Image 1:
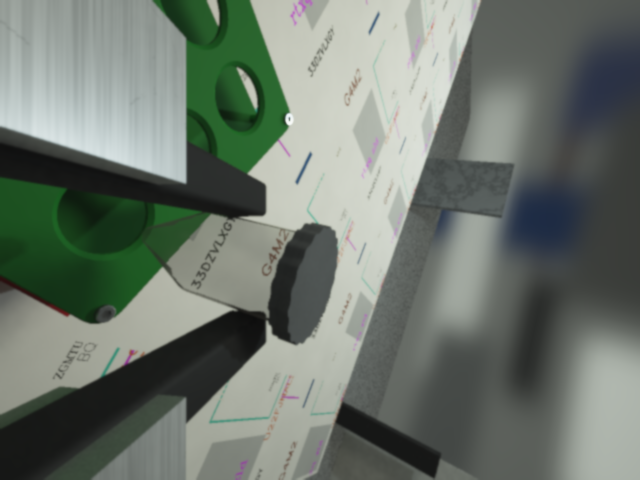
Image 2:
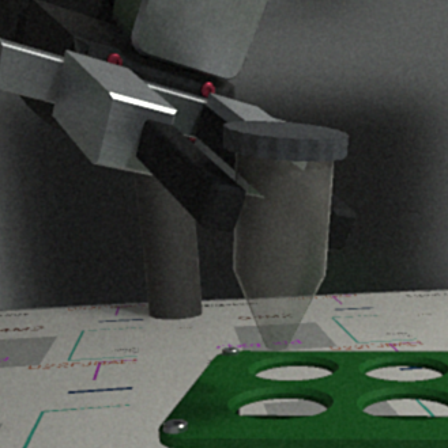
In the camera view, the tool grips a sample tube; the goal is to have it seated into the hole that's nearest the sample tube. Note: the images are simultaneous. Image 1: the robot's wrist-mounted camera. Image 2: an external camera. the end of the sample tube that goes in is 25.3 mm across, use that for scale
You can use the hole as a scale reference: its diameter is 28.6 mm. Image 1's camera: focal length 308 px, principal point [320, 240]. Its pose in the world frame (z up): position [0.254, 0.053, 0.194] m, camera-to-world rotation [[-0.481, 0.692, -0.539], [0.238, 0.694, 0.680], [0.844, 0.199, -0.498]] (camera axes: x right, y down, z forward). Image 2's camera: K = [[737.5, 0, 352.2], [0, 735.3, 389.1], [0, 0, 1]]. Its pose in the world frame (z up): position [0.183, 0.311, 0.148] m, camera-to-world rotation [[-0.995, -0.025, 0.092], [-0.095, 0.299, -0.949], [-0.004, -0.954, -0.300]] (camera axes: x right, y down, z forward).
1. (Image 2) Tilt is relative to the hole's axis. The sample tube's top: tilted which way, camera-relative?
Toward the camera.

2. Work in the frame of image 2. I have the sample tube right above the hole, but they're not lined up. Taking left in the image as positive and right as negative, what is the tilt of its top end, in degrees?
-4°

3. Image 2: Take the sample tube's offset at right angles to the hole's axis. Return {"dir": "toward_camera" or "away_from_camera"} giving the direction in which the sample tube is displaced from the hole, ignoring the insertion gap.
{"dir": "toward_camera"}

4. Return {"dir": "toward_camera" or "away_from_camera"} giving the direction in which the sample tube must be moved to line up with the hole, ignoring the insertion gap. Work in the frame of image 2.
{"dir": "away_from_camera"}

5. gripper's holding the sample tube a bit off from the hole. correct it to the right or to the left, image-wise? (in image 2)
to the right

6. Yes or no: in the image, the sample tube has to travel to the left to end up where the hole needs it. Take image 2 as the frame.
No
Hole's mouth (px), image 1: [110, 215]
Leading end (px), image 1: [150, 235]
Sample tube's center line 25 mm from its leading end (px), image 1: [211, 253]
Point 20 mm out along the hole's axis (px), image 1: [142, 226]
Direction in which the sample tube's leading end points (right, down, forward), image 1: [-0.92, -0.22, 0.34]
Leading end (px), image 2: [276, 346]
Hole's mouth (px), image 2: [280, 402]
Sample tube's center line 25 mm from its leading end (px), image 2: [280, 262]
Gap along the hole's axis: 19 mm
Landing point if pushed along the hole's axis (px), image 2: [278, 407]
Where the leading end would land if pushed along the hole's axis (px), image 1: [120, 225]
